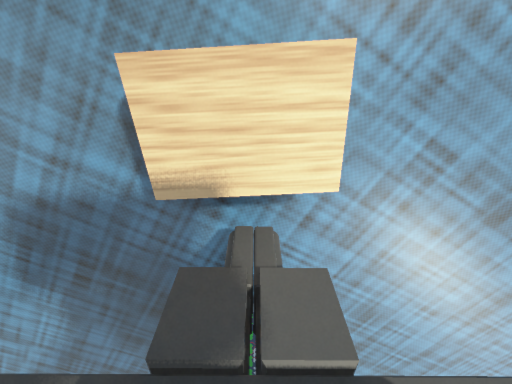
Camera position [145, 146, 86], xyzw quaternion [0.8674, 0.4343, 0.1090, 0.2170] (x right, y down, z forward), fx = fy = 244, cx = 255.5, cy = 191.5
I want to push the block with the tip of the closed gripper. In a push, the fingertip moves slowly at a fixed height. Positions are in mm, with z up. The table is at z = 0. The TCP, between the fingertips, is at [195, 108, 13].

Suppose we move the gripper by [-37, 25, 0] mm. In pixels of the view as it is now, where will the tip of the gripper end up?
[244, 133]

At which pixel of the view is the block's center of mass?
[242, 122]

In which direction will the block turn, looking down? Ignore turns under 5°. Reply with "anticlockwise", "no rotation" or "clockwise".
no rotation
